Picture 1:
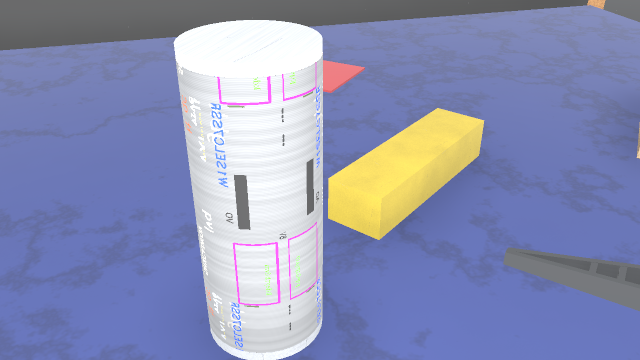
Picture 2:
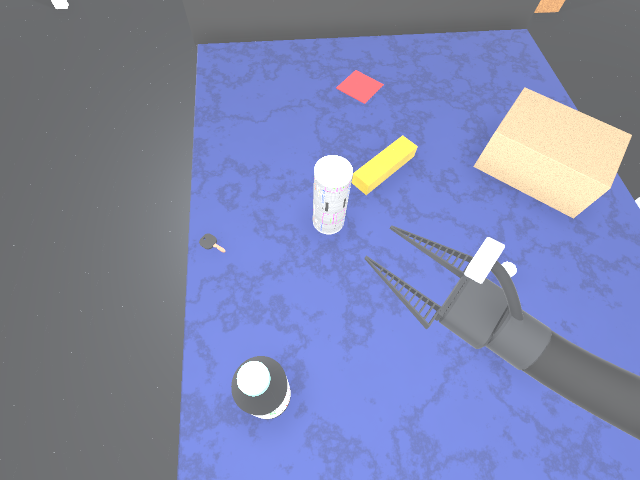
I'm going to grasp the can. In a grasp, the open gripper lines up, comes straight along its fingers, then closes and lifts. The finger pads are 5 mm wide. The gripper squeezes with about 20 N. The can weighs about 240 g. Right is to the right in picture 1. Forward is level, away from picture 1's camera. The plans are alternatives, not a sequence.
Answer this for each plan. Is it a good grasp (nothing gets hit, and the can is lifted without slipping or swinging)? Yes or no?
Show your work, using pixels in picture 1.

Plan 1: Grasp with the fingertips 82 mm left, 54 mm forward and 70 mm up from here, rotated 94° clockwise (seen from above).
Open fingertips: [175, 36] and [308, 65]
Their height above the table: 132 mm
Way in: clear.
The fingers overlap it by 19 mm from their tips.
Width at the pads: 50 mm
Once gripped, the pads press on it about 15° from head-on.
Weight: about 240 g
Center of mass: [258, 197]
The pads can hold that.
Answer: Yes

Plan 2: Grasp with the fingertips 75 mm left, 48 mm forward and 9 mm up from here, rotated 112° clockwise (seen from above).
Open fingertips: [225, 177] and [310, 243]
Their height above the table: 70 mm
Way in: a finger hits the can at [196, 181].
Answer: No

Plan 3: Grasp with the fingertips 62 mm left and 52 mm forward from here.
Open fingertips: [255, 259] and [335, 187]
Their height above the table: 61 mm
Way in: clear.
The fingers overlap it by 8 mm from their tips.
They meet a corner or a slope.
That's too steep for friction to hold.
Answer: No

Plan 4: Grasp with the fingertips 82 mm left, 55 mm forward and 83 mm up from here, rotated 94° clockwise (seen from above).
Open fingertips: [171, 1] and [307, 25]
Their height above the table: 145 mm
Way in: clear.
Between the pads: nothing. They close 8 mm to the side of it.
Answer: No
